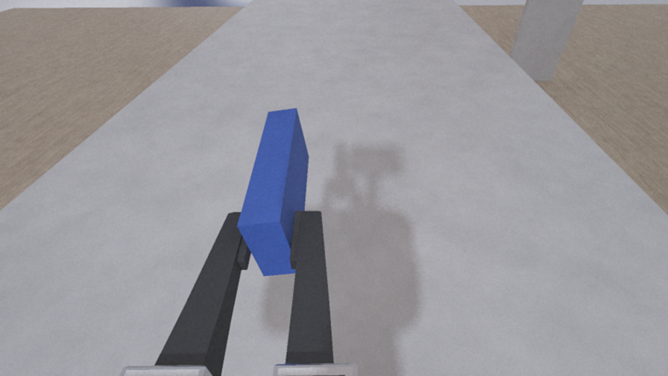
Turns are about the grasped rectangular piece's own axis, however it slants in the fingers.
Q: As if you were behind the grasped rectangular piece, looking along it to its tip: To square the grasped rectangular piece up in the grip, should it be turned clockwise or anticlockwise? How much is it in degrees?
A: Clockwise, 8°
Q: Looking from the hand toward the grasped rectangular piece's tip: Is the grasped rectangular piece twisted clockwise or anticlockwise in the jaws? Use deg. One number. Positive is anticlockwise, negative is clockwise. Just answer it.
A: 8
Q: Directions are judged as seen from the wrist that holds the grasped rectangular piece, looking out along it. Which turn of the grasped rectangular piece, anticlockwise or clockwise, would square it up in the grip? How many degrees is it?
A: Clockwise, 8°
